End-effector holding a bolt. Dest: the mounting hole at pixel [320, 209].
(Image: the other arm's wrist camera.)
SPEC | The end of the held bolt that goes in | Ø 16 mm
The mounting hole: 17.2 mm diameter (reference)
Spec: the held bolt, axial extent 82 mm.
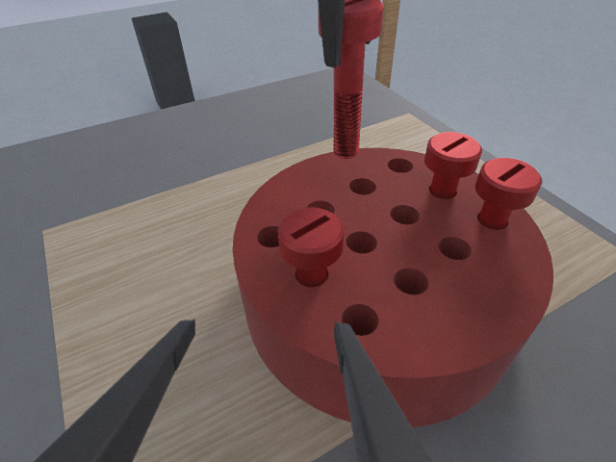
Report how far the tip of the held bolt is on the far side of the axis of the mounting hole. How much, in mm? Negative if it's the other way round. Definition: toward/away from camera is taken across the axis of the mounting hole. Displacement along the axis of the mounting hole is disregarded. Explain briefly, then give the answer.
Tip at (346, 151), mounting hole at (320, 209)
Gap along the axis ≈ 24.3 mm
Pushed straight in, it lands at (344, 183)
Its miss has a component of 26.8 px further from the camera
Scale that way ≈ 1.02 px/mm
Offset = 26.8 / 1.02 = 26.3 mm
So: 26.3
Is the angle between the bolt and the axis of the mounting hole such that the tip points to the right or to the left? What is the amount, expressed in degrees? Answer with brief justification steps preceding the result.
Tip at (346, 151)
50 mm back along its center line: (348, 70)
If it were straight, that would be at (350, 69)
The difference has a component of 1.8 px to the left
At about 1.94 px/mm, that's 1.8 / 1.94 = 0.9 mm
Its top leans asin(0.9 / 50) = 1° that way, so its tip points to the right
So: right, 1°
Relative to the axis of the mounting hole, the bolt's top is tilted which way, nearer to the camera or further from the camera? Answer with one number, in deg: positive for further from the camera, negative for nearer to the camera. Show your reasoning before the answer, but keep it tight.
If it were straight, the bolt would be seen about 57° from end-on
It's seen about 55° from end-on
Its top leans 57 - 55 = 2° nearer to the camera, so its tip points further from the camera
So: -2
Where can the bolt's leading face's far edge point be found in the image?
(346, 144)
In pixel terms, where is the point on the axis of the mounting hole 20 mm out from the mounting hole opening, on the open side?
(320, 183)
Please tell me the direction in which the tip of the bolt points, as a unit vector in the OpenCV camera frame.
[0.04, 0.69, 0.72]
